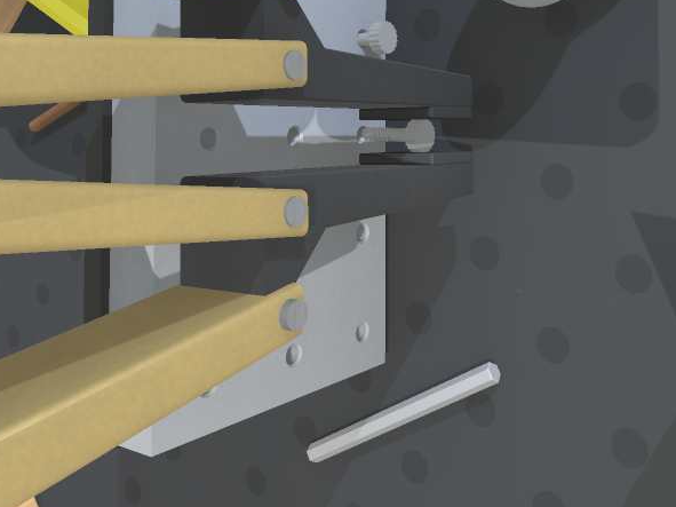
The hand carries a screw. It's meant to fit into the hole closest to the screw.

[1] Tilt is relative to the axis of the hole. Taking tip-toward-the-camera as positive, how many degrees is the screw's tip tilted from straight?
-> -2 degrees
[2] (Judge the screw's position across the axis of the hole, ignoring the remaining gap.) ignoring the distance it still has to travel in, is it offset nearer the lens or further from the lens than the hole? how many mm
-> nearer the lens, 0.6 mm
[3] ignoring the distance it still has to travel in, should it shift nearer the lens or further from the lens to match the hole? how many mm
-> further from the lens, 0.6 mm
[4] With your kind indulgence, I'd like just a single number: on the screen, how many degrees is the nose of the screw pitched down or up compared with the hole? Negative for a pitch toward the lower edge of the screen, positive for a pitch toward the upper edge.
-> +2°
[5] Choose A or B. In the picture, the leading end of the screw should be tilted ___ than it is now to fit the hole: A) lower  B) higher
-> A
